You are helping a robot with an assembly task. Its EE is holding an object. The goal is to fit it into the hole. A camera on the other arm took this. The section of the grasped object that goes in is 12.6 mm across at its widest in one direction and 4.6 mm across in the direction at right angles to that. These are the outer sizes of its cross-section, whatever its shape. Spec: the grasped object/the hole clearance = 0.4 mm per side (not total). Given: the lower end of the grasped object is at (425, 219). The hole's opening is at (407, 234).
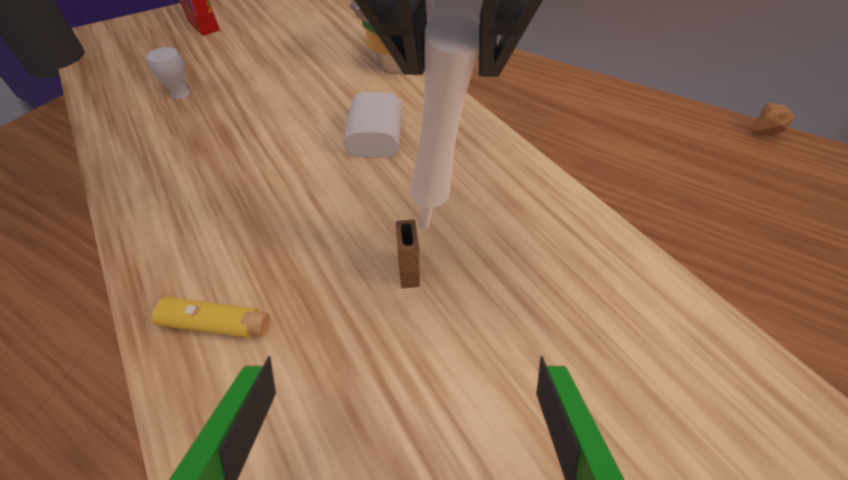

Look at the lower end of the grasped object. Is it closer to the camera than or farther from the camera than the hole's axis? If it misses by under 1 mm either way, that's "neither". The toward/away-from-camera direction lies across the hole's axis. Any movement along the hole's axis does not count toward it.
farther
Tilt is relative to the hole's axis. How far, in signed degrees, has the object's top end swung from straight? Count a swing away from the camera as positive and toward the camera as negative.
-4°
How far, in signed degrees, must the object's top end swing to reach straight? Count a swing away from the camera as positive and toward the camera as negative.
+4°
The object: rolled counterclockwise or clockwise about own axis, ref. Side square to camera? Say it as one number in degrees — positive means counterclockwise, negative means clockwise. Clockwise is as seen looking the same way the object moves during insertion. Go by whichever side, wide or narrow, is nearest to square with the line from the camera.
-4
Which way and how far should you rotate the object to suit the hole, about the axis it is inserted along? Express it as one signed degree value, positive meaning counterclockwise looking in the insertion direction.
+18°
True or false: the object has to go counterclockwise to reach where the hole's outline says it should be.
True.
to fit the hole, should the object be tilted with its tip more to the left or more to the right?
right
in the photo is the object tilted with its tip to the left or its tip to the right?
left
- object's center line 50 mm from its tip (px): (437, 137)
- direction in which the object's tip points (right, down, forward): [-0.09, 0.58, 0.81]
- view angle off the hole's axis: 39°
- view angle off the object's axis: 38°
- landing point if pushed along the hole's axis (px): (425, 222)
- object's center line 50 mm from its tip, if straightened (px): (425, 130)
